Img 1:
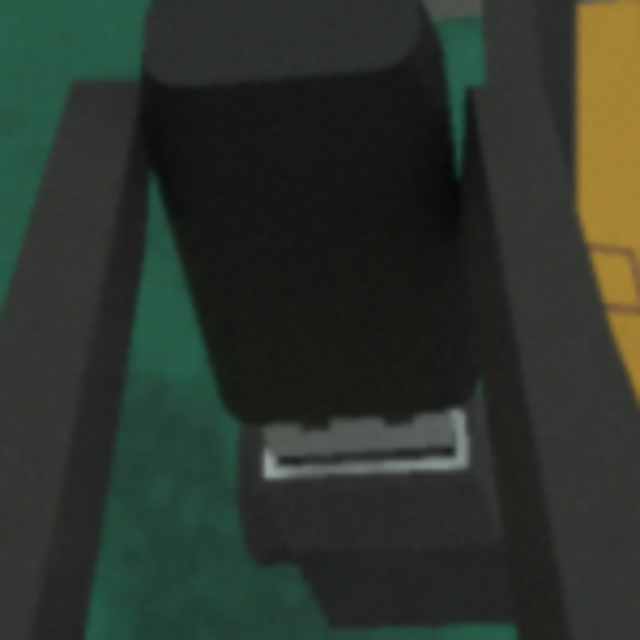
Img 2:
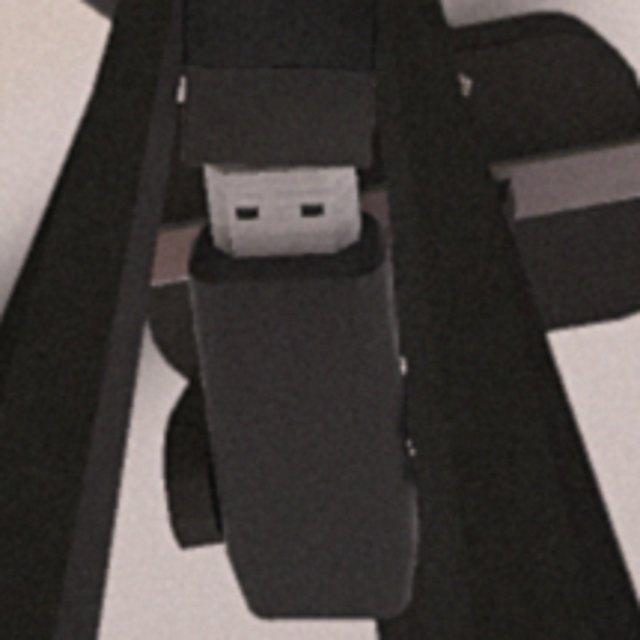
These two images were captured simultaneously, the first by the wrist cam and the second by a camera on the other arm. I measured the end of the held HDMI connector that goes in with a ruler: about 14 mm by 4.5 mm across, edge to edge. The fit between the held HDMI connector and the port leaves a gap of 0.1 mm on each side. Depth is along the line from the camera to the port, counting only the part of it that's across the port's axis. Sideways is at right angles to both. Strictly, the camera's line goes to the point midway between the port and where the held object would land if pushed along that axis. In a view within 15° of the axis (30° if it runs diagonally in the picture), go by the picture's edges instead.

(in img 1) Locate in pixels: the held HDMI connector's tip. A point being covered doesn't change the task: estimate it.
x=361, y=424
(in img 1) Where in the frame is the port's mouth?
x=365, y=432
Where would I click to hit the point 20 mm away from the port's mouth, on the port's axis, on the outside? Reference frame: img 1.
x=298, y=287
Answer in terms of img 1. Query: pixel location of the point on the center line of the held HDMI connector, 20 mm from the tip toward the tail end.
x=331, y=275
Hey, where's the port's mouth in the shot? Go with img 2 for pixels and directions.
x=277, y=143
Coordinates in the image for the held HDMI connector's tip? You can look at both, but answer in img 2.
x=277, y=155
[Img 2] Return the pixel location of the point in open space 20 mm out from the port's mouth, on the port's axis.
x=272, y=332
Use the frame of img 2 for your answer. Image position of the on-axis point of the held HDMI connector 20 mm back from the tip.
x=299, y=342
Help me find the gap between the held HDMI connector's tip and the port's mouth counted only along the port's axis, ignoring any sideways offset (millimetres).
1.2
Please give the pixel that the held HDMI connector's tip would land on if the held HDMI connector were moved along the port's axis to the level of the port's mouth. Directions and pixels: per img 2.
x=277, y=144
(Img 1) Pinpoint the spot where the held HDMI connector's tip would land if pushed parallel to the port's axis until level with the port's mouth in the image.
x=365, y=432
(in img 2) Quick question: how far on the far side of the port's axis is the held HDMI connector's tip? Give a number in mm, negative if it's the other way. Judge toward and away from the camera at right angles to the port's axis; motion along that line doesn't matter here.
-0.1
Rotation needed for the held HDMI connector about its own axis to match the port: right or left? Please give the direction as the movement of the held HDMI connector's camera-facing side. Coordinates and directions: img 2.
Right
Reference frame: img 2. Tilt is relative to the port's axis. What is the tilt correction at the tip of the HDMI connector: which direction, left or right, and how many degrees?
Right, 8°
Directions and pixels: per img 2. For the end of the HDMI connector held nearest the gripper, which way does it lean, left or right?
right
